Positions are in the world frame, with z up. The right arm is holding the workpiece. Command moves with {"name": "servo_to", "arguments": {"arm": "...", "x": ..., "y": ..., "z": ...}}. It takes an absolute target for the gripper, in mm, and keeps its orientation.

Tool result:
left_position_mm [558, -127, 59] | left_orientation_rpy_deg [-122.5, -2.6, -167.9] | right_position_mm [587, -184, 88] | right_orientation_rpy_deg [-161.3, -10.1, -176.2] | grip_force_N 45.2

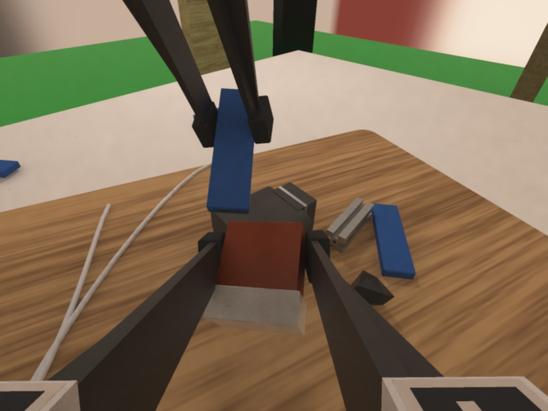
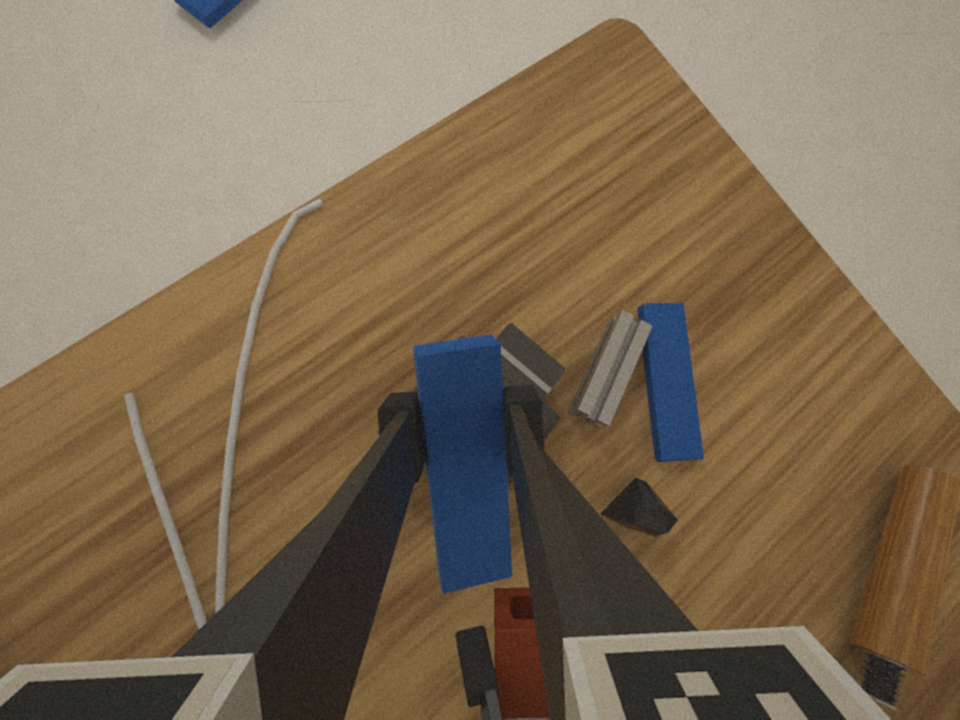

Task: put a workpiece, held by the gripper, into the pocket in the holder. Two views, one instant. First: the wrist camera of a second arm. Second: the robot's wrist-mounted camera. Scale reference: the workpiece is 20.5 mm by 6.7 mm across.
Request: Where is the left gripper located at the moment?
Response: [558, -127, 59]
